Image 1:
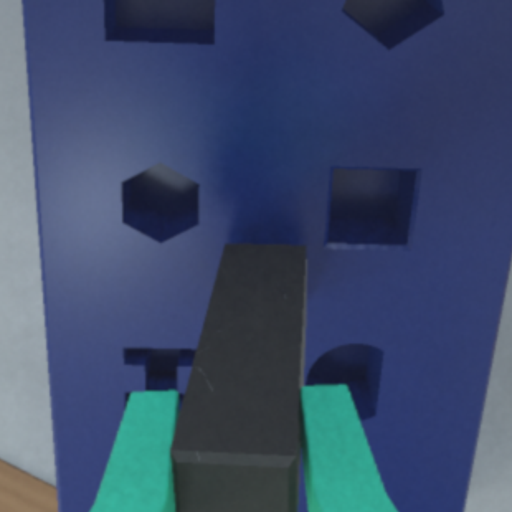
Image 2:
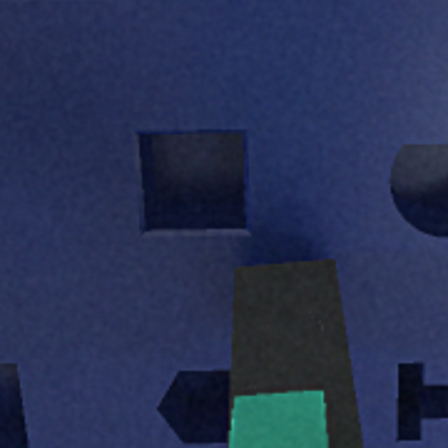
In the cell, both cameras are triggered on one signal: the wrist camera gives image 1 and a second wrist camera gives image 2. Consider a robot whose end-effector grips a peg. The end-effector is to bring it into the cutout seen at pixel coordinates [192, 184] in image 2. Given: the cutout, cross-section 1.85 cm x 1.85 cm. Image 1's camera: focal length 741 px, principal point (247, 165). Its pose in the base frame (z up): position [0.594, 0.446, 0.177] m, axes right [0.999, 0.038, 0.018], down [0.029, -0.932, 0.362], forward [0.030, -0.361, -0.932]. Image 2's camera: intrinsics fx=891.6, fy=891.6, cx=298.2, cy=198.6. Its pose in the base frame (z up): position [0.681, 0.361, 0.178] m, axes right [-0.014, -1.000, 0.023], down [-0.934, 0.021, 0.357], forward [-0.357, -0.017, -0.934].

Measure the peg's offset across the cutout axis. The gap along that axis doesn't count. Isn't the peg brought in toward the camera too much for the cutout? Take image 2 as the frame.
No
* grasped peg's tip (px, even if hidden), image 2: (288, 301)
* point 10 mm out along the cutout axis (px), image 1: (380, 229)
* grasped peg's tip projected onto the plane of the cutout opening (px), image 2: (288, 296)
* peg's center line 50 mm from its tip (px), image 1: (244, 431)
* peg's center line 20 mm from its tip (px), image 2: (292, 368)

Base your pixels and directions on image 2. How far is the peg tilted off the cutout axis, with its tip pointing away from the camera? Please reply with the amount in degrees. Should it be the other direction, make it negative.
-6
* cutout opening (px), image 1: (371, 209)
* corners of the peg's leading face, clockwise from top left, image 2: (241, 268), (328, 261), (333, 332), (250, 340)
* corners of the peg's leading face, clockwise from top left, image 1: (230, 245), (301, 247), (301, 308), (232, 306)
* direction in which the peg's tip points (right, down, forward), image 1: [0.10, -0.37, 0.92]
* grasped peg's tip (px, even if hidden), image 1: (266, 277)

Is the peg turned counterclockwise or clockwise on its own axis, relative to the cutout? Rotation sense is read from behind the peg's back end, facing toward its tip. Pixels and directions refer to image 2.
counterclockwise

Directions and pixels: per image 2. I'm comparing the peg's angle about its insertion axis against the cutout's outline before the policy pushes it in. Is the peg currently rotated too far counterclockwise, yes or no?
Yes.
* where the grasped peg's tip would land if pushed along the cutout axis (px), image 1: (266, 272)
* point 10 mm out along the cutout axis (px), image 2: (187, 204)

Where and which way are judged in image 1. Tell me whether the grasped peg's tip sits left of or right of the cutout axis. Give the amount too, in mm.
left, 27 mm

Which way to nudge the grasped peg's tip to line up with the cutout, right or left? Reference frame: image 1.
right
